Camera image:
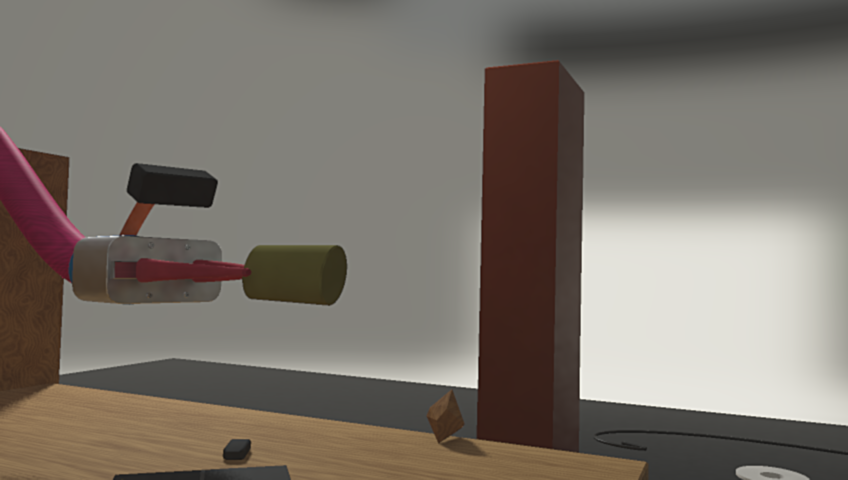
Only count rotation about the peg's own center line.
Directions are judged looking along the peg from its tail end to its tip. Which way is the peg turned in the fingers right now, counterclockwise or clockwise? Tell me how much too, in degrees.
counterclockwise, 13°
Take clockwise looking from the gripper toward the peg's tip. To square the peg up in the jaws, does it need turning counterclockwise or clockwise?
clockwise
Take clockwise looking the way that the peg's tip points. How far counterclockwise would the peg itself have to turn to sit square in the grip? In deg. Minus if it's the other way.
-13
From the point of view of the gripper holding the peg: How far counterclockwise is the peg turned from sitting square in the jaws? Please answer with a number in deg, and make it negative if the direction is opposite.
13
